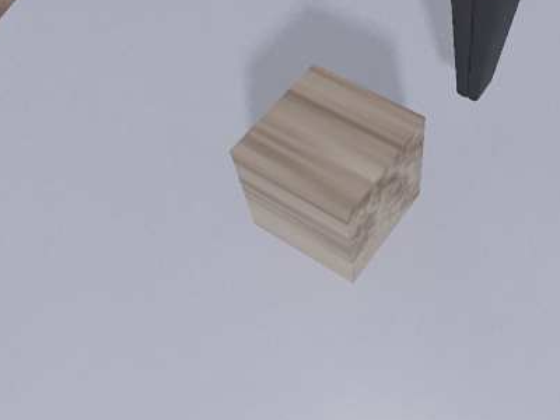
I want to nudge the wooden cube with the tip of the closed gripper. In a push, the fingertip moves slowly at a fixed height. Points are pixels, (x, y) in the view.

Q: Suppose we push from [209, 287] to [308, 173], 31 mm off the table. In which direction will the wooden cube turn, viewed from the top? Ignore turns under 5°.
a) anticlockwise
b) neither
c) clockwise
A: b
